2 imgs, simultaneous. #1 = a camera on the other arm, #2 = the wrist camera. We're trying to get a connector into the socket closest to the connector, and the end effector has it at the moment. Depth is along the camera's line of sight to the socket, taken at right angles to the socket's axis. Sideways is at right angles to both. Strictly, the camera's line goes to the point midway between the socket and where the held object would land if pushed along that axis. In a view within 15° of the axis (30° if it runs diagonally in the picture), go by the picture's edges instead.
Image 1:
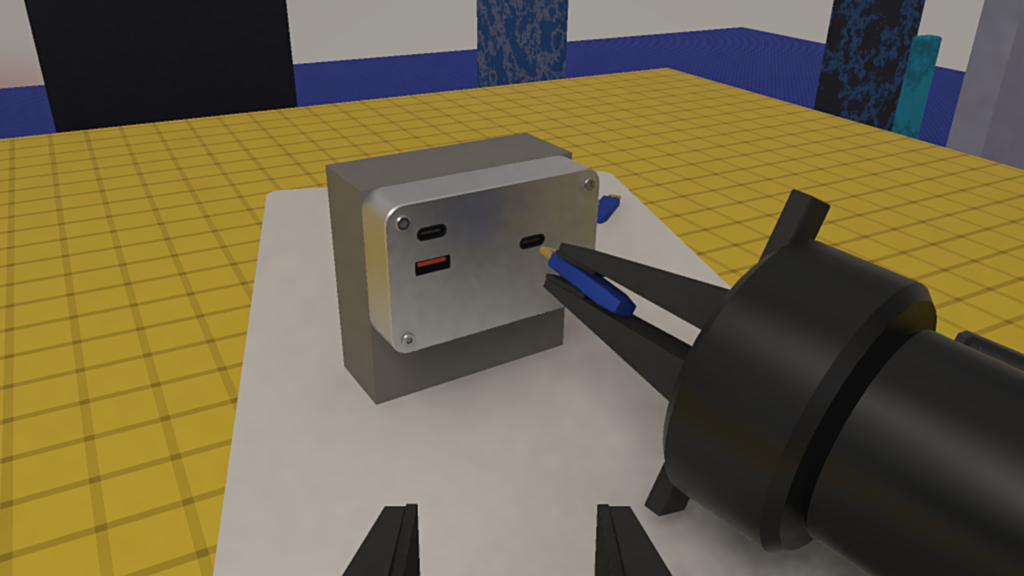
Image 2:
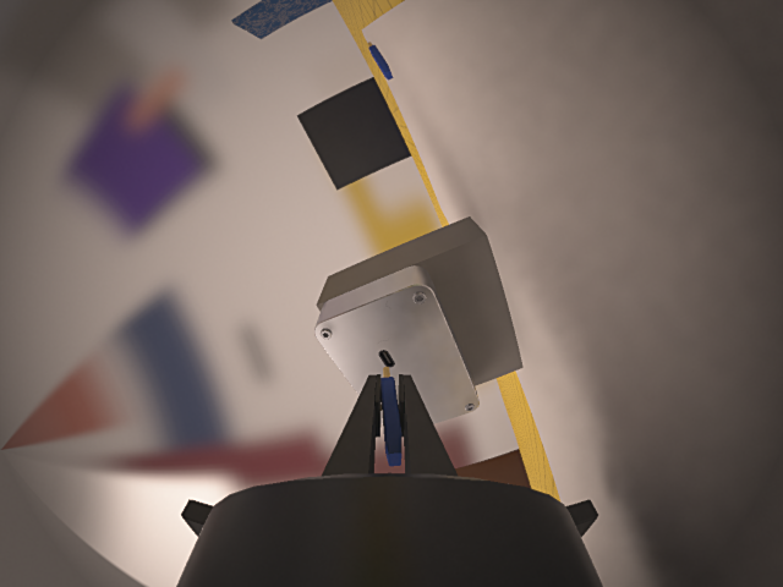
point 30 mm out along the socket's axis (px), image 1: [586, 274]

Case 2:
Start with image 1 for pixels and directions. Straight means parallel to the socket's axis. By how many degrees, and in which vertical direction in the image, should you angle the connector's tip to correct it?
4° down

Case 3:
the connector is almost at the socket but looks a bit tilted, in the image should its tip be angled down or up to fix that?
its tip should be angled down.
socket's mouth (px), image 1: [532, 241]
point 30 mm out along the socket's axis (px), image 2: [385, 415]
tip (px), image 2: [386, 374]

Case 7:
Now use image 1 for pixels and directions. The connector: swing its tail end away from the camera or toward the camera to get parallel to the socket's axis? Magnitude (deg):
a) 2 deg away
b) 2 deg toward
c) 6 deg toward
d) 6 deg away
b

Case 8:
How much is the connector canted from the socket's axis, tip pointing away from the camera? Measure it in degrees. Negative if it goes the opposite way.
-2
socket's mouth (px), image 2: [386, 358]
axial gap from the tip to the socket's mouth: 9 mm
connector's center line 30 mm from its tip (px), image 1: [605, 293]

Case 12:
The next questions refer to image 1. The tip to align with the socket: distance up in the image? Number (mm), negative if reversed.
0

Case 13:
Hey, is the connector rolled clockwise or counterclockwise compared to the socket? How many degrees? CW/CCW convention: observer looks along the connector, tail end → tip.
clockwise, 25 deg

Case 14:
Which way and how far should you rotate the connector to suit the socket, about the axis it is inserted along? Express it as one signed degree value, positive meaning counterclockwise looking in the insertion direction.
+25°
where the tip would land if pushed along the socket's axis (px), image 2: [386, 358]
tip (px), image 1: [548, 251]
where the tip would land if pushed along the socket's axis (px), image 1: [532, 241]
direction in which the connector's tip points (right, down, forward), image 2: [-0.08, -0.46, 0.89]

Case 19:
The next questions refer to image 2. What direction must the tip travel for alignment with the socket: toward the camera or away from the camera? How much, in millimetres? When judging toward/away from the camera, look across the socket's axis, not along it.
0 mm
